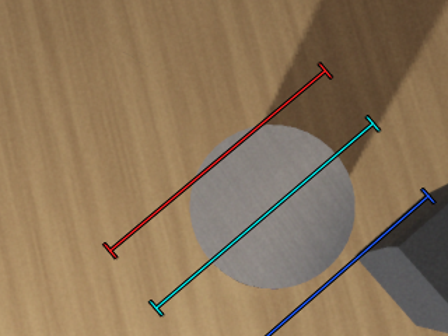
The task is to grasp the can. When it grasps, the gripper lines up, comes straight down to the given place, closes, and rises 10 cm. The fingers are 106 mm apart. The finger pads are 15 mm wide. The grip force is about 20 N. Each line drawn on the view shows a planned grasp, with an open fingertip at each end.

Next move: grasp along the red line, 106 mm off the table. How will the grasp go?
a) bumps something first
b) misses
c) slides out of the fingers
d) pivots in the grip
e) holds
c
